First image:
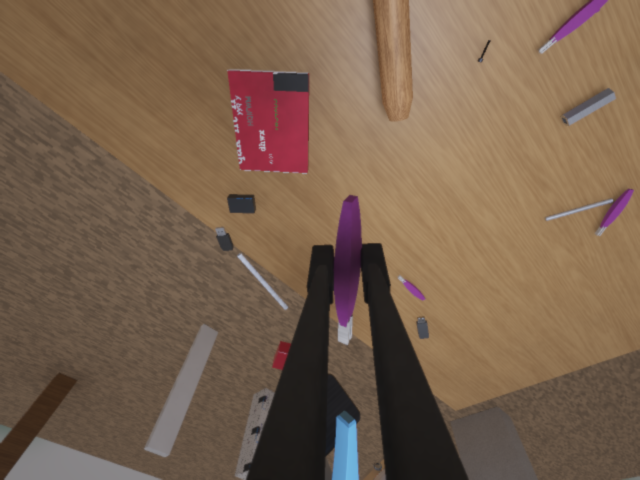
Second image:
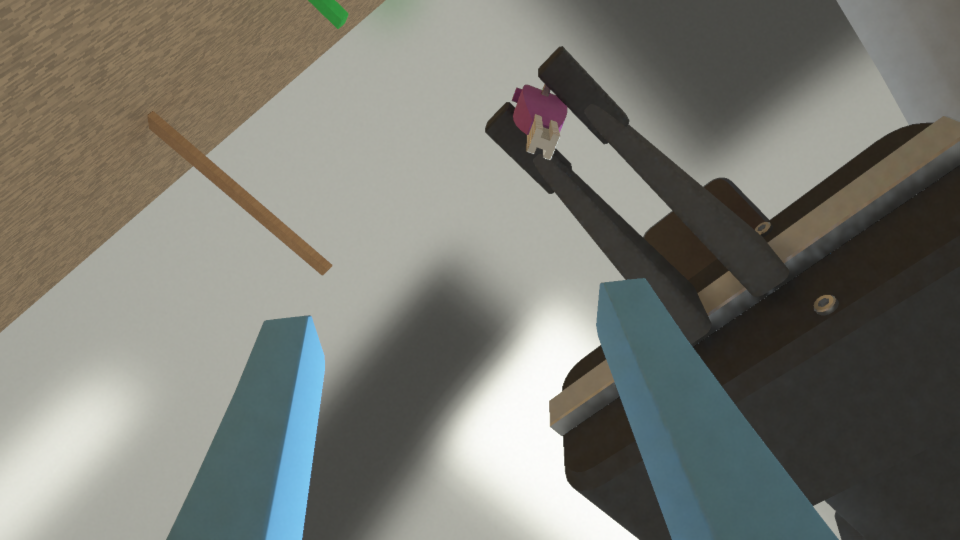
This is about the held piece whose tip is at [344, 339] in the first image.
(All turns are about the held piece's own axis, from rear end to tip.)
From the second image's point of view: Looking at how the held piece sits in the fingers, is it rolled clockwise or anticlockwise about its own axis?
anticlockwise
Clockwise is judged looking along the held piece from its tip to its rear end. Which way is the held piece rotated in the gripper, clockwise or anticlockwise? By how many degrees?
anticlockwise, 24.2°
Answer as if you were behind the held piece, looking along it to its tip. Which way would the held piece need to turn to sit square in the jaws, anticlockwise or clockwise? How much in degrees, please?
anticlockwise, 24.2°
